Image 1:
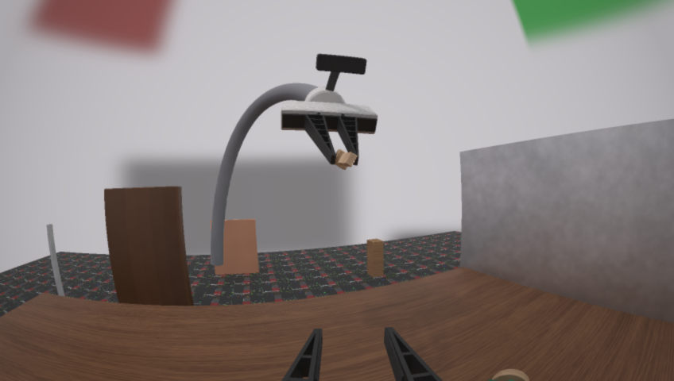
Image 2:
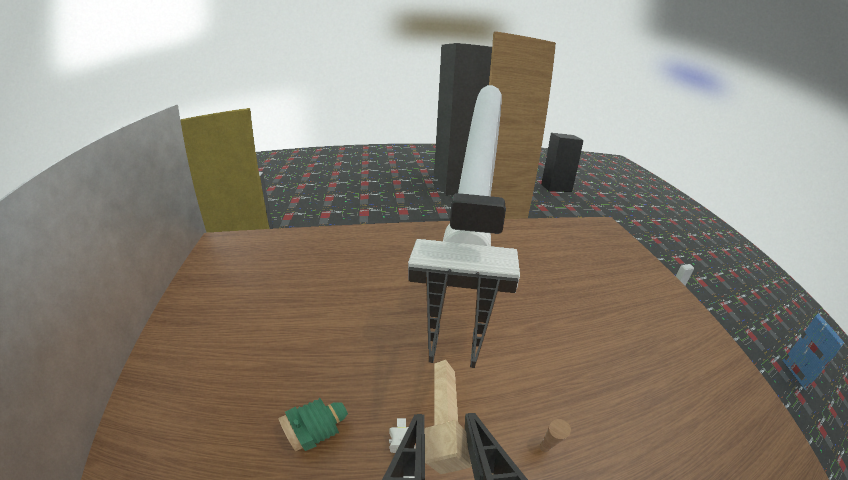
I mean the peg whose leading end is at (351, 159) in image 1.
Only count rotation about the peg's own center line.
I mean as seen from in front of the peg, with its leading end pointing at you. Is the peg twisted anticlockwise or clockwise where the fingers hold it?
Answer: Clockwise
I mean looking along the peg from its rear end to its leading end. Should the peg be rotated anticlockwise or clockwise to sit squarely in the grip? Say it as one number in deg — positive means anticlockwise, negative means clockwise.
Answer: -29
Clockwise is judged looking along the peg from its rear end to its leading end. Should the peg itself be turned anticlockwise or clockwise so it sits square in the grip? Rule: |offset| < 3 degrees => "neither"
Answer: Clockwise
